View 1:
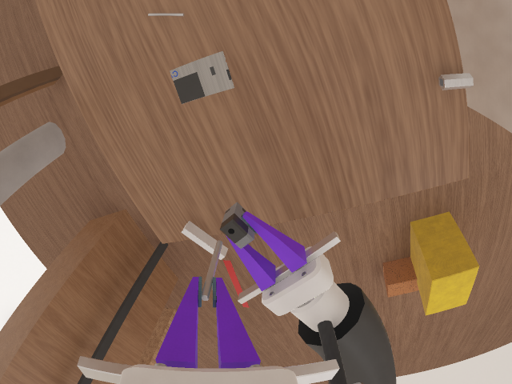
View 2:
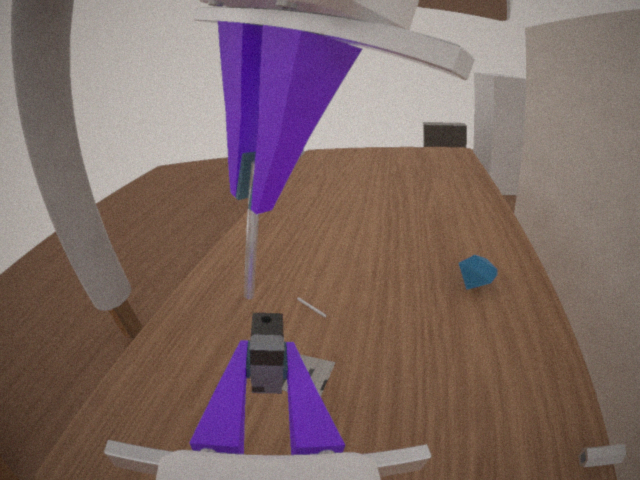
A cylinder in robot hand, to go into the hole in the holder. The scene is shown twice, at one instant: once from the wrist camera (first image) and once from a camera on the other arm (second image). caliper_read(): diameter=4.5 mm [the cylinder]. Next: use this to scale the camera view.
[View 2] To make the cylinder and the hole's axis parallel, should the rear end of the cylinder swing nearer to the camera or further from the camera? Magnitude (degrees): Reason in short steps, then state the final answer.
If it were straight, the cylinder would be seen about 52° from end-on
It's seen about 53° from end-on
Its rear end leans 53 - 52 = 1° further from the camera, so its tip points nearer to the camera
Final answer: Nearer, 1 degree
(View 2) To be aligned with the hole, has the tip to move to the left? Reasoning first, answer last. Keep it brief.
Tip at (249, 296), hole at (266, 319)
Gap along the axis ≈ 10.5 mm
Pushed straight in, it lands at (249, 315)
Its miss has a component of 17.1 px to the left
Scale that way ≈ 2.26 px/mm
Offset = 17.1 / 2.26 = 7.6 mm
Final answer: No
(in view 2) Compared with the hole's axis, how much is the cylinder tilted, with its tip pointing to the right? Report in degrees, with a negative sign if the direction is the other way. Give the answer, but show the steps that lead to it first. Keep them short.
Tip at (249, 296)
30 mm back along its center line: (252, 233)
If it were straight, that would be at (249, 233)
The difference has a component of 2.9 px to the right
At about 2.63 px/mm, that's 2.9 / 2.63 = 1.1 mm
Its rear end leans asin(1.1 / 30) = 2° that way, so its tip points to the left
Final answer: -2
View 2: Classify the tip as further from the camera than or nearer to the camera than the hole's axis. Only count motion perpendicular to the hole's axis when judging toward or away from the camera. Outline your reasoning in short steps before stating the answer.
View 2: tip at (249, 296), hole at (266, 319)
View 1: tip at (219, 242), hole at (231, 231)
Let g be the gap along the axis, d the offset away from view 2's camera, and s the offset to the right in view 2
s ≈ -7.5 mm
In view 2 it looks 9.4 mm out along the axis: 0.75 g + 0.66 d + 0.02 s = 9.4
In view 1 it looks 9.8 mm out along the axis: 0.53 g - 0.44 d - 0.72 s = 9.8
Solving: g = 10.5 mm, d = 2.6 mm
Final answer: Further
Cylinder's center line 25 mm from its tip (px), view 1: (213, 263)
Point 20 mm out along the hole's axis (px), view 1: (227, 246)
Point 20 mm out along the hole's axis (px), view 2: (267, 282)
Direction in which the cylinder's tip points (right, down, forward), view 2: [-0.15, 0.89, 0.43]
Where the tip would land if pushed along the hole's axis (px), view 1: (221, 234)
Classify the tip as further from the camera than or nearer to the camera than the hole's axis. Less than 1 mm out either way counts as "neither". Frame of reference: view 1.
Further
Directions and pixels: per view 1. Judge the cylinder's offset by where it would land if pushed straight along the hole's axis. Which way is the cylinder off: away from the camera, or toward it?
away
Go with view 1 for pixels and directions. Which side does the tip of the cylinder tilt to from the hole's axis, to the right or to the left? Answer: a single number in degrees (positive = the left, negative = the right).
1
